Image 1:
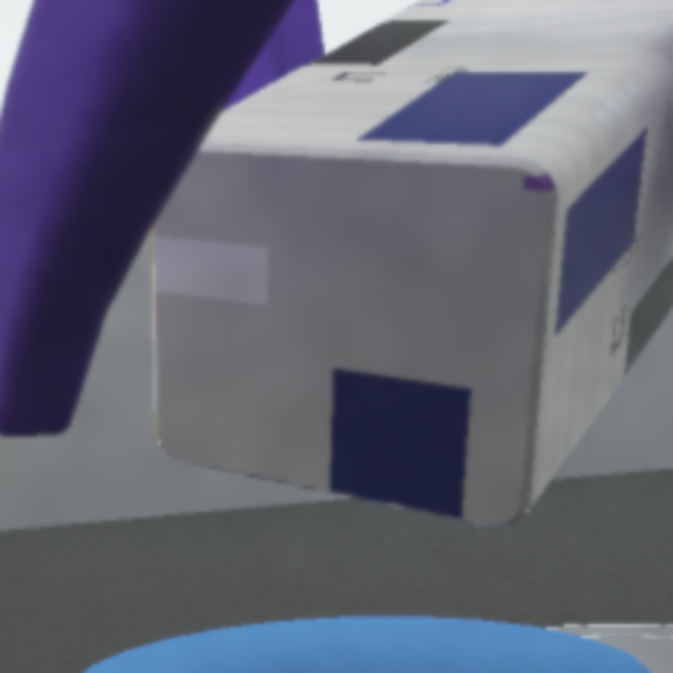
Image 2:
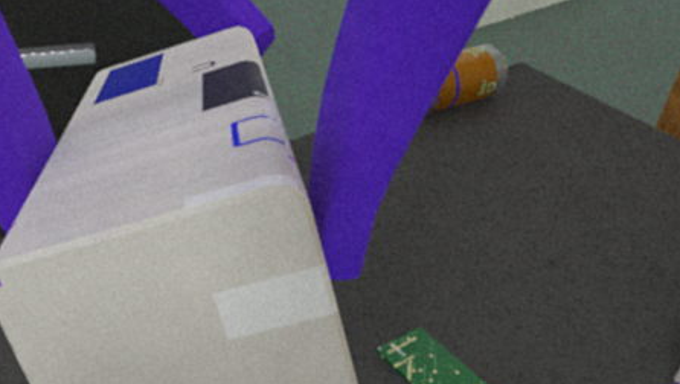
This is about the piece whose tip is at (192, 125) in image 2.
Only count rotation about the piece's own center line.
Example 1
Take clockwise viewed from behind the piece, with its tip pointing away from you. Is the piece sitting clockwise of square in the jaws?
no

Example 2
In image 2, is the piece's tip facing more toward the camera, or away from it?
away

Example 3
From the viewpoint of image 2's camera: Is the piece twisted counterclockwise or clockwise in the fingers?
counterclockwise

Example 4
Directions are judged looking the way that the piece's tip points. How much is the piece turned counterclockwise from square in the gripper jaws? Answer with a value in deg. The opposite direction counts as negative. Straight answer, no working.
14

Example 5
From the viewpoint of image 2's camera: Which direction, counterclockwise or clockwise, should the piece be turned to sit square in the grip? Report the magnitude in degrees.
clockwise, 14°
